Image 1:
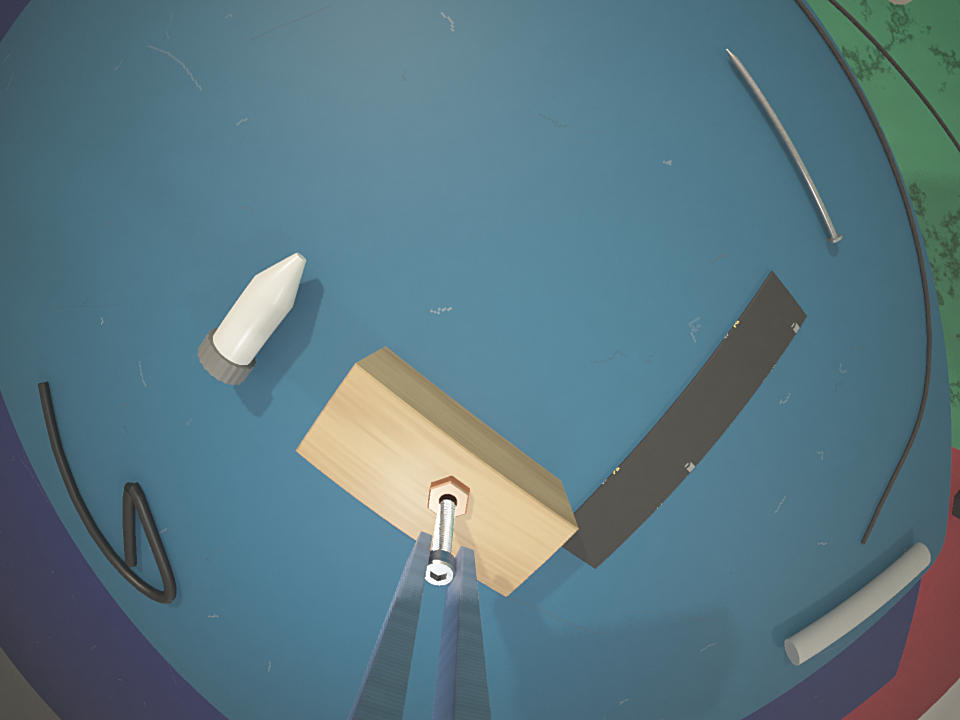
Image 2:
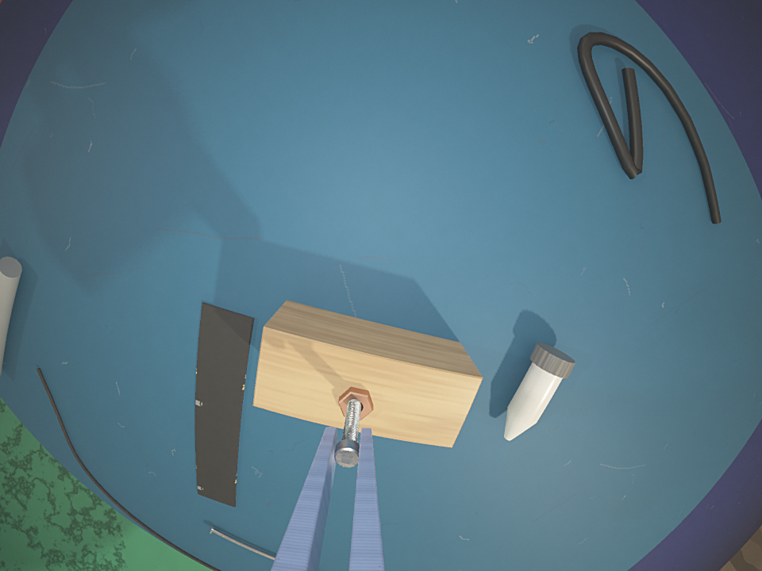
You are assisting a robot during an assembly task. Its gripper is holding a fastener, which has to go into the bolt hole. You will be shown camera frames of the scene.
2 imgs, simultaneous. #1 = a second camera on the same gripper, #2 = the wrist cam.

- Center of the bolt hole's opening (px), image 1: (447, 501)
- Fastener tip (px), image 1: (447, 506)
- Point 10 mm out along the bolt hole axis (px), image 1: (443, 523)
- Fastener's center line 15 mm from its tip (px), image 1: (442, 543)
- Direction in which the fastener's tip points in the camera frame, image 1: [0.00, -0.20, 0.98]
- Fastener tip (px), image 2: (354, 404)
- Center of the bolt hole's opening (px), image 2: (355, 407)
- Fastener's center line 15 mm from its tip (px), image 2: (350, 434)
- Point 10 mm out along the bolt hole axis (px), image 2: (354, 426)
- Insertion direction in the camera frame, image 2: [-0.03, -0.22, 0.97]
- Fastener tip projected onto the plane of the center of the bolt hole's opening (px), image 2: (354, 404)
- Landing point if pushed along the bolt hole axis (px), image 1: (447, 505)
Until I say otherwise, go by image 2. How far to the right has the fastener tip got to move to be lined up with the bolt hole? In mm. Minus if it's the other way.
+0.4
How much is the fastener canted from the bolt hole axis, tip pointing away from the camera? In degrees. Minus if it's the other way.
+1
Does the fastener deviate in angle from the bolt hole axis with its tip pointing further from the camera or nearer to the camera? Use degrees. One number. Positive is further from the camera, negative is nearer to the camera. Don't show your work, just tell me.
+1
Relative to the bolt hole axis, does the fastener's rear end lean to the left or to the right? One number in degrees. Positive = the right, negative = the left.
-2
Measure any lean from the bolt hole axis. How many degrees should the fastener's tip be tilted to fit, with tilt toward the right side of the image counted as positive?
-2°
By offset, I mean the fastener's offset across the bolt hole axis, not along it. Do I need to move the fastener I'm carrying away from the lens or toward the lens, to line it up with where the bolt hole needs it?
I need to move it away from the lens.
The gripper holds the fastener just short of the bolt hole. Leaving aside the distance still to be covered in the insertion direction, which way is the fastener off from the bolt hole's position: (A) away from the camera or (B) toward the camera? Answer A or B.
B
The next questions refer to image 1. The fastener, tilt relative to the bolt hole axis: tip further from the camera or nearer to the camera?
Nearer
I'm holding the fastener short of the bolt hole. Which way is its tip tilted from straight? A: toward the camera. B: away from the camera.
A
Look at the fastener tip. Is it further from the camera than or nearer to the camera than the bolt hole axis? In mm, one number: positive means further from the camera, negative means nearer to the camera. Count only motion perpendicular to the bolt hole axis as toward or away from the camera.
+1.1
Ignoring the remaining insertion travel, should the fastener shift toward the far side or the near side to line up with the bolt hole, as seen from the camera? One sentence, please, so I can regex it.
It should shift toward the near side.
